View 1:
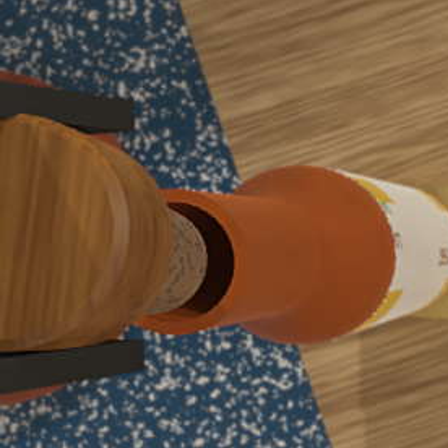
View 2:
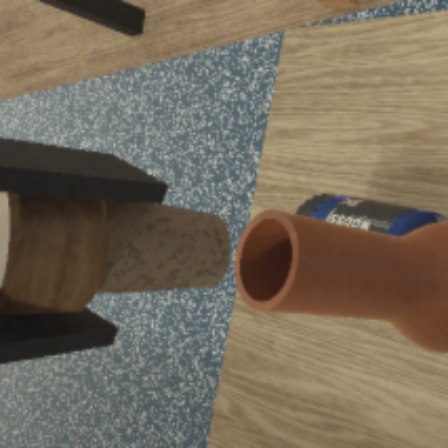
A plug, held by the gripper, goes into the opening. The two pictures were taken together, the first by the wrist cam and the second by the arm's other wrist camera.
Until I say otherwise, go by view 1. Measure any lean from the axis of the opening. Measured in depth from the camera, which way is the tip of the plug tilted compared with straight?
Away from the camera

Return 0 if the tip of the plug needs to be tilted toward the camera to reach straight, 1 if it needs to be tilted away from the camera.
0

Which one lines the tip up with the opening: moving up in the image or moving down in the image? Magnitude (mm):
0 mm

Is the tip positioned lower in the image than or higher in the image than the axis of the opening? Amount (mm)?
0 mm

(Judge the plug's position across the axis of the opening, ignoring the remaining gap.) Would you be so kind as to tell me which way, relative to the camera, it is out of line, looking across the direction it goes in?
Toward the camera

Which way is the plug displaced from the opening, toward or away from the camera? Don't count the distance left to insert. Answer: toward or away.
toward
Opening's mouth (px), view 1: (173, 262)
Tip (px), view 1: (152, 260)
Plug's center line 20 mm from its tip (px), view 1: (73, 244)
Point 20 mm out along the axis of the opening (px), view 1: (98, 266)
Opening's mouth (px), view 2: (265, 259)
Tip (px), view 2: (211, 250)
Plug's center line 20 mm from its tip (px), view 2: (92, 243)
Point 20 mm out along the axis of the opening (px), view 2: (164, 244)
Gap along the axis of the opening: 10 mm
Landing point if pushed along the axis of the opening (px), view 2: (259, 257)
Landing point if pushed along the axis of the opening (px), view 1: (186, 259)
